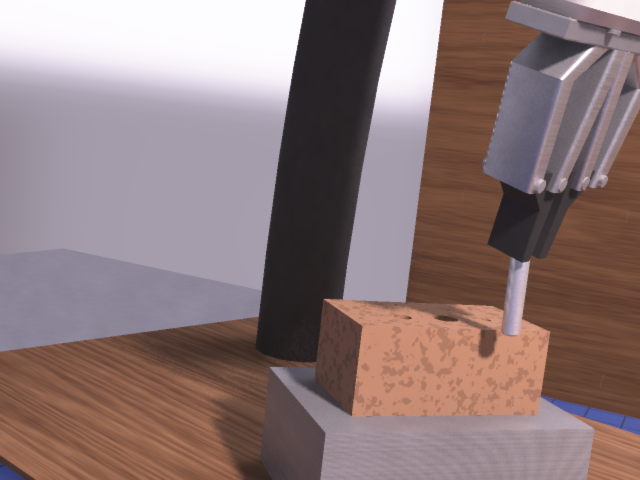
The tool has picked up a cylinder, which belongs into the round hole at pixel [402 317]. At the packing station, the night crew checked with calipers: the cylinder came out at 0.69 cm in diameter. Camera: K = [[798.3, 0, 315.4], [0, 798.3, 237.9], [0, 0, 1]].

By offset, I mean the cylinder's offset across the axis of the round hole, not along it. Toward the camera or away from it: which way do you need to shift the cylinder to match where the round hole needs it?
Away
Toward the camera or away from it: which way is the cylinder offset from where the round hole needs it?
Toward
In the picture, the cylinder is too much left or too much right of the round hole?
Too much right
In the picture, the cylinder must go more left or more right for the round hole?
More left
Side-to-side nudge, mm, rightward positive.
-40.9 mm
